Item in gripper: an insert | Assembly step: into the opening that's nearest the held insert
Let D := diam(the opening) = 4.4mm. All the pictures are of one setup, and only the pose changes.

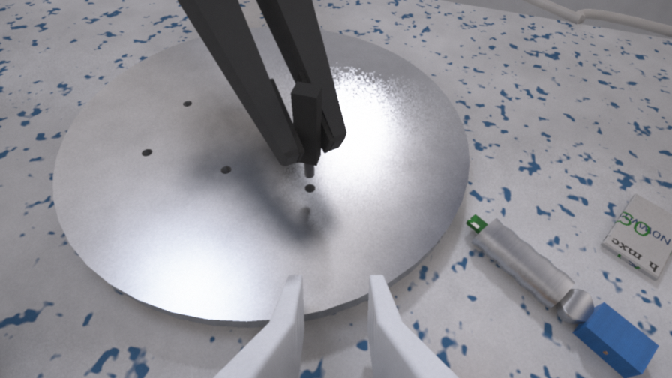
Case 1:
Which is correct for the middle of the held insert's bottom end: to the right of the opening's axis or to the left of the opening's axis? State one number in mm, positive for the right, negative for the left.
0
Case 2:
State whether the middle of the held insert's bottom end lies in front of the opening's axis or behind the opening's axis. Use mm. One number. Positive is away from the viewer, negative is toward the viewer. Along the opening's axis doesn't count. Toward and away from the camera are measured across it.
0
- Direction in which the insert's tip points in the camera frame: [-0.04, 0.61, 0.79]

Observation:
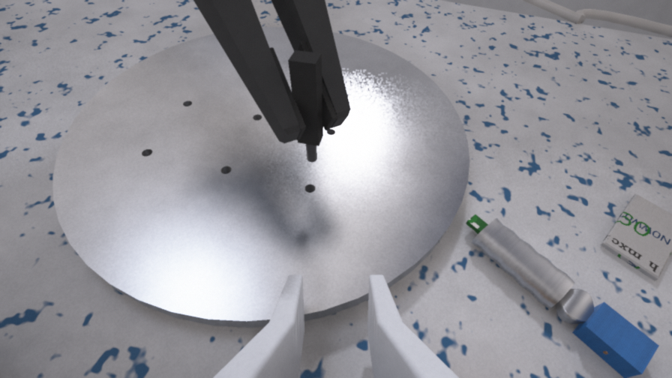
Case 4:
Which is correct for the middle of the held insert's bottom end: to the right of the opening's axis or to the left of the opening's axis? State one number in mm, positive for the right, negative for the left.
1
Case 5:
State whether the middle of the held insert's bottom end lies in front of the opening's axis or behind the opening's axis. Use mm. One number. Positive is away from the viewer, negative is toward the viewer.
0
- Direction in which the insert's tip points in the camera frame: [0.00, 0.66, 0.75]

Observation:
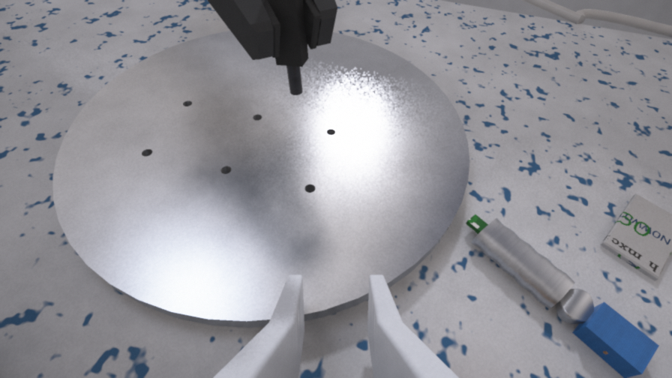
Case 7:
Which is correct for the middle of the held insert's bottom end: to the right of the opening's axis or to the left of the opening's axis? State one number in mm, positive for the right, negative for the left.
-3
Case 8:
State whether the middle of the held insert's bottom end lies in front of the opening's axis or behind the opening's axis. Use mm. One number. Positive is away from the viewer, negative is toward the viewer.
1
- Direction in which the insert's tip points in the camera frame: [0.03, 0.73, 0.69]

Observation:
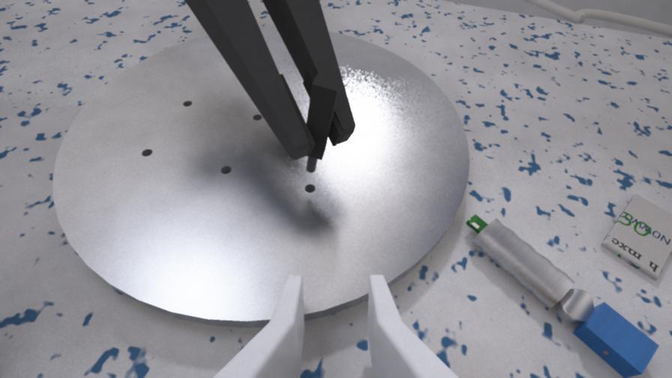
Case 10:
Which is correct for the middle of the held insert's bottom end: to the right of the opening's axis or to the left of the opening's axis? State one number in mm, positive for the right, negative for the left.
1
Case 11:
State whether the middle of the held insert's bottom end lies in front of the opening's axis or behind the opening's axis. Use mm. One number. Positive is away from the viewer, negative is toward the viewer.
3
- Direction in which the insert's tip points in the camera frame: [-0.18, 0.64, 0.75]

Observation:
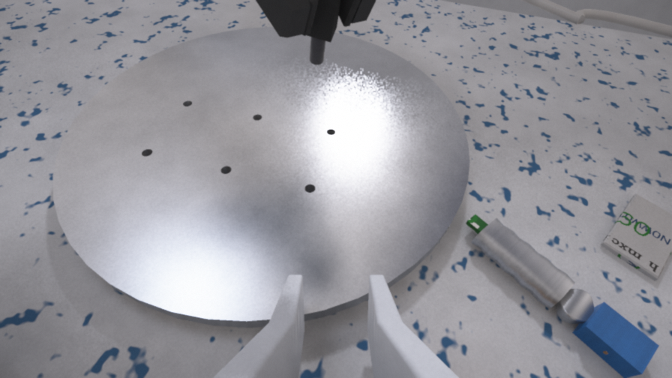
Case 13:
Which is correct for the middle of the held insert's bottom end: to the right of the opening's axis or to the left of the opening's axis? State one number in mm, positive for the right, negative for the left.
3
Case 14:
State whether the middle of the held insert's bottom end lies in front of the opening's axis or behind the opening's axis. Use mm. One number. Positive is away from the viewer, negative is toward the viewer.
-1
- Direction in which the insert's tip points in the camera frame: [-0.12, 0.44, 0.89]
